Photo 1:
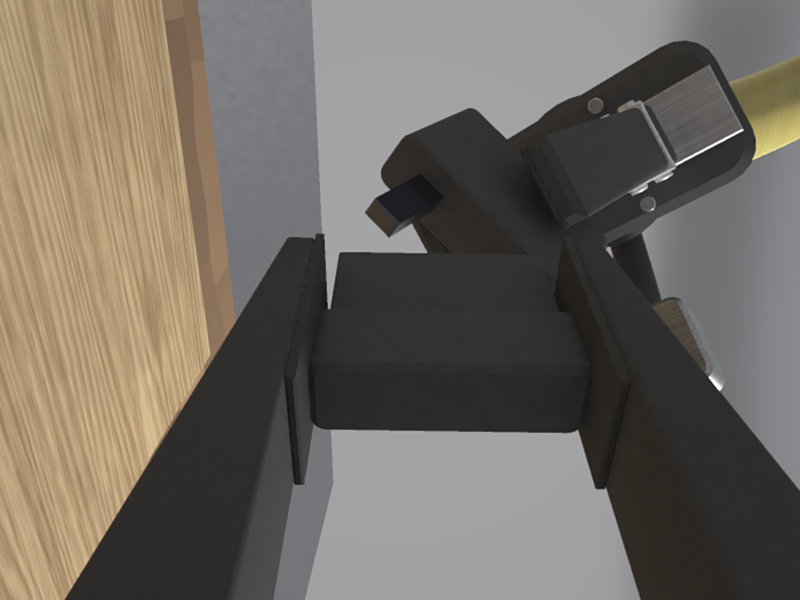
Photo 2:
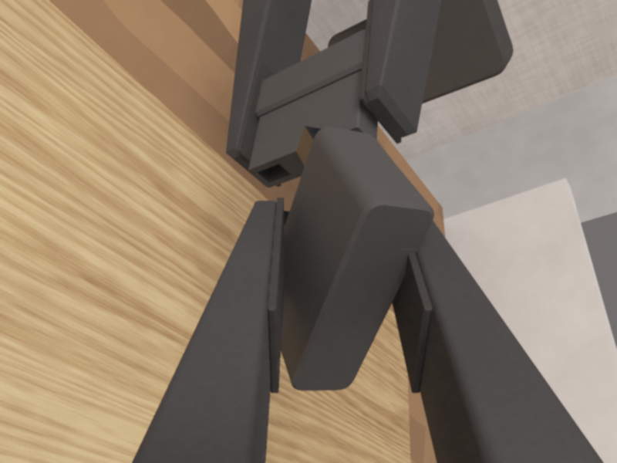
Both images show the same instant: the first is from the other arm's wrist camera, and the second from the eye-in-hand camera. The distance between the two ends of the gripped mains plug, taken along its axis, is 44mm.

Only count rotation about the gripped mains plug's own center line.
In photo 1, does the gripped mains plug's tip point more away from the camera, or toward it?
Toward
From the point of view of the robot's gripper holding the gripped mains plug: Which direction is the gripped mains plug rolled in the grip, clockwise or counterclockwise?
Clockwise
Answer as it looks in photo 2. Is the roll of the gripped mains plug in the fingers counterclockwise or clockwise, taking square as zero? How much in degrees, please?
Clockwise, 17°
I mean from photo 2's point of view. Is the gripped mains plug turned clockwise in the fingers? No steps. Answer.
Yes
